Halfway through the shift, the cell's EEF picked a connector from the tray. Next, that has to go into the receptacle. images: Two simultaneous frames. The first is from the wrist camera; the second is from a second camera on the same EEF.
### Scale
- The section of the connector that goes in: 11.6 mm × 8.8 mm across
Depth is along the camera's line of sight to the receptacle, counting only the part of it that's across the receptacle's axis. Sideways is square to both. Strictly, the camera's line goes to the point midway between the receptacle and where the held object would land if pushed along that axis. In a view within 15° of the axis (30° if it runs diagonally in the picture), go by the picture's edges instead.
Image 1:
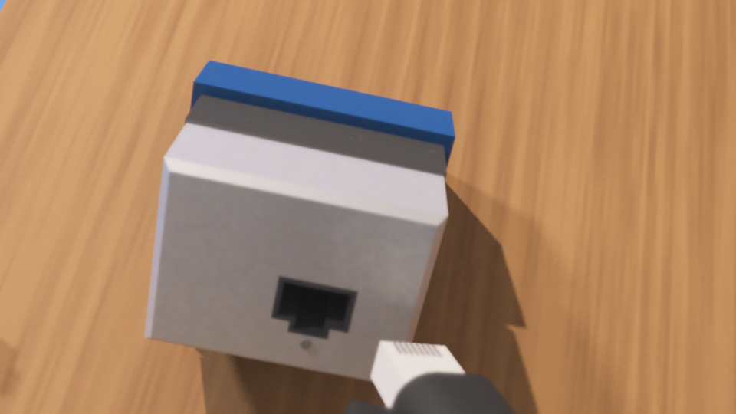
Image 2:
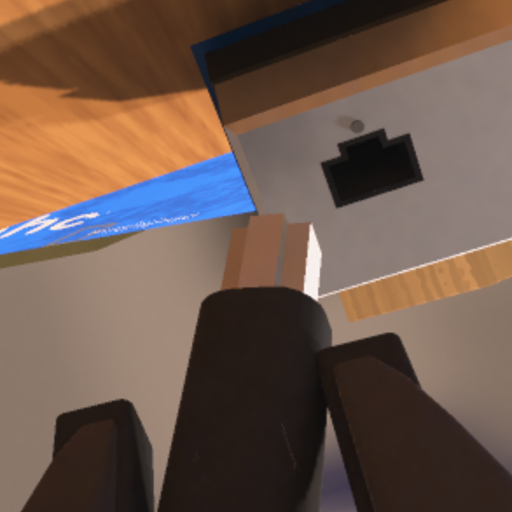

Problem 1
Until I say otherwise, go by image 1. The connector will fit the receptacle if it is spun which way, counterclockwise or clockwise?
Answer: counterclockwise
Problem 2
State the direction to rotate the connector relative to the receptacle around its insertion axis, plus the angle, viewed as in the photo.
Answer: counterclockwise, 3°
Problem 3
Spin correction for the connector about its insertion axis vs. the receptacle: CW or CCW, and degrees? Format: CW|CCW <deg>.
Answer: CCW 3
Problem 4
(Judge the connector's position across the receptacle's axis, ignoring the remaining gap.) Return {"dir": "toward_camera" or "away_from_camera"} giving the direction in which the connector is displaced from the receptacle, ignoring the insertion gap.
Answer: {"dir": "away_from_camera"}
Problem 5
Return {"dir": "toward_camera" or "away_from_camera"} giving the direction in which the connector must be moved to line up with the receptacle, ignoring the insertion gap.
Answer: {"dir": "toward_camera"}
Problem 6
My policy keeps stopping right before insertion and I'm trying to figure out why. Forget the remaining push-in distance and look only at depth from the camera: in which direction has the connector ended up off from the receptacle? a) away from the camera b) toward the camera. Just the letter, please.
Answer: a
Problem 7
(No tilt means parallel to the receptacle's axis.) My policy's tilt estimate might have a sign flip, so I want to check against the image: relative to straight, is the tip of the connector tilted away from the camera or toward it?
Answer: The tip is tilted away from the camera.
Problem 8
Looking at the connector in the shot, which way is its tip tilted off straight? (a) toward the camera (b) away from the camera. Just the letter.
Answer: b
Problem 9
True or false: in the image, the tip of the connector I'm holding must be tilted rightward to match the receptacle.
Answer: True
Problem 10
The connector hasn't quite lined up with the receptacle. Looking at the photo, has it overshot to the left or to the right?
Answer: It has overshot to the right.
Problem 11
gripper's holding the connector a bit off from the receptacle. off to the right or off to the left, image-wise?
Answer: to the right
